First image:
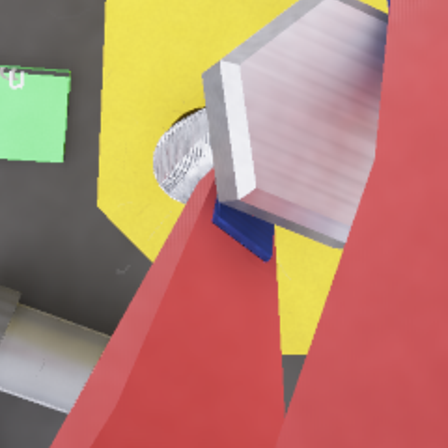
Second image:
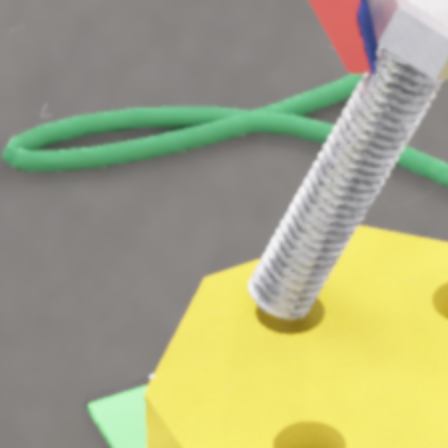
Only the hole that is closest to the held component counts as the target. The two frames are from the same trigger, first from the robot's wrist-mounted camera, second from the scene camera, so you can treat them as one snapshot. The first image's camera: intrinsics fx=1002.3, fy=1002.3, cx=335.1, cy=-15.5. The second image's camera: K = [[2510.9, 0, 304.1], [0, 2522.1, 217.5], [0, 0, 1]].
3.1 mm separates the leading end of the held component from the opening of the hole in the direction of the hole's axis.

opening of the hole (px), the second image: [290, 311]
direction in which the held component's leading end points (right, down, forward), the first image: [-0.31, 0.22, 0.92]
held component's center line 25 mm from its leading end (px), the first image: [220, 153]

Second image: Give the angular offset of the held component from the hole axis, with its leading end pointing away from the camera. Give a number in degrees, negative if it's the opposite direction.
-1
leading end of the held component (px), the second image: [278, 297]
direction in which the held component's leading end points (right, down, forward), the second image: [-0.41, 0.73, 0.55]
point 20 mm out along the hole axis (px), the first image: [207, 183]
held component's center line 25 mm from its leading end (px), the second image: [322, 219]

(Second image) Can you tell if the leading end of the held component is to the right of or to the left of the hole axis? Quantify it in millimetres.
2.8 mm left

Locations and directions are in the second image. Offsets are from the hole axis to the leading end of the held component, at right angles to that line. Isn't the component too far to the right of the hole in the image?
No
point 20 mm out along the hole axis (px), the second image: [290, 244]
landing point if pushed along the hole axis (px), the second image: [278, 307]
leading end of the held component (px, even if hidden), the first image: [193, 161]

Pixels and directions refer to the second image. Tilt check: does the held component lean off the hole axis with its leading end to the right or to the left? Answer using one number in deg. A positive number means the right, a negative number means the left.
-24

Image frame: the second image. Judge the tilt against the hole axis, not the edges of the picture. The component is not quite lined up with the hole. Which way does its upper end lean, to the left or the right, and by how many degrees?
To the right, 24°

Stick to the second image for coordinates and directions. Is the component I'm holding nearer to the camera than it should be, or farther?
It's farther than it should be.

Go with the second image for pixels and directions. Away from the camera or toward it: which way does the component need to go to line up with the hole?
toward
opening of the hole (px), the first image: [207, 148]
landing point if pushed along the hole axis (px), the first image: [193, 156]

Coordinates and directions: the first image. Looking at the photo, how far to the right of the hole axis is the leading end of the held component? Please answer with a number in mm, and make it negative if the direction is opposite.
-2.6
